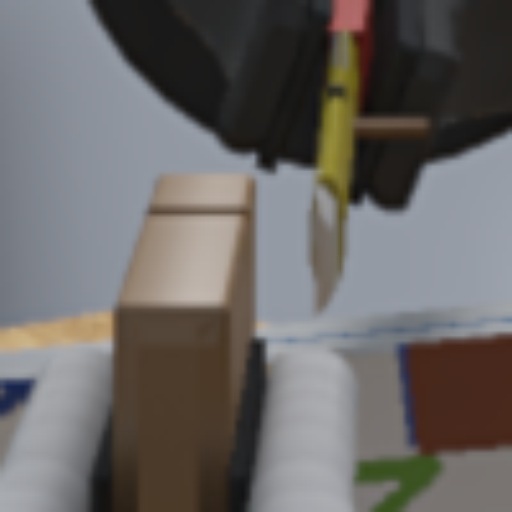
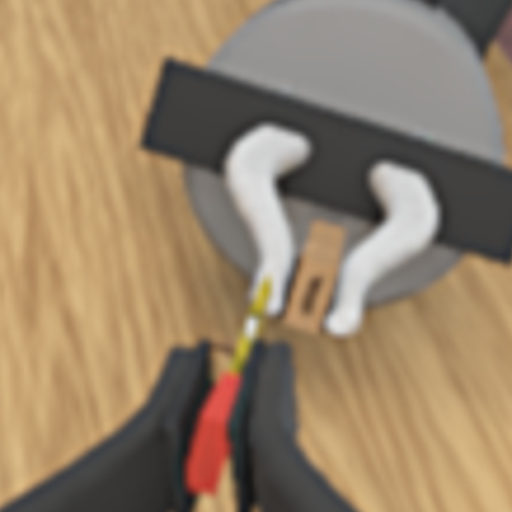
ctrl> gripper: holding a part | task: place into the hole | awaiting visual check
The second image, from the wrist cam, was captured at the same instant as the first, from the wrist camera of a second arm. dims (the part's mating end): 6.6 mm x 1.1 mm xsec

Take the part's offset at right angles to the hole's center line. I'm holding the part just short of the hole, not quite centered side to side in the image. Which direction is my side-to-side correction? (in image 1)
Leftward.

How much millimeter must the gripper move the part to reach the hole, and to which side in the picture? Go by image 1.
7 mm to the left

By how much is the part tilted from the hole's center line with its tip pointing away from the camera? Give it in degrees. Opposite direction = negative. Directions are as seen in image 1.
1

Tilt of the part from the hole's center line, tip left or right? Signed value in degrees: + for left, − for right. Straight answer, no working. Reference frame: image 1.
0

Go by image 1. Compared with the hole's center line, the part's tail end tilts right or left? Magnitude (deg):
0°

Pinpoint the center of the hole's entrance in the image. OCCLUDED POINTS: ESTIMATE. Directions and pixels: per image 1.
(206, 270)

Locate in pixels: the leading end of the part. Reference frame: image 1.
(324, 264)

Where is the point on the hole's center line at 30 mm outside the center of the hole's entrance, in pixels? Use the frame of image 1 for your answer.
(238, 133)

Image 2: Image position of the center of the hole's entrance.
(310, 296)

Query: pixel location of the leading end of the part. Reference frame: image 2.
(266, 286)

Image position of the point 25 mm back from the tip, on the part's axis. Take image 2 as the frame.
(247, 341)

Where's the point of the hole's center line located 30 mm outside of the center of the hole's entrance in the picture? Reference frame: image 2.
(294, 367)

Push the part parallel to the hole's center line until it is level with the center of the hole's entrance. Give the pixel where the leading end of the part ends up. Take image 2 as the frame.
(267, 283)

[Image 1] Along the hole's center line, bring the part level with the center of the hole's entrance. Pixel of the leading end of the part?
(323, 273)
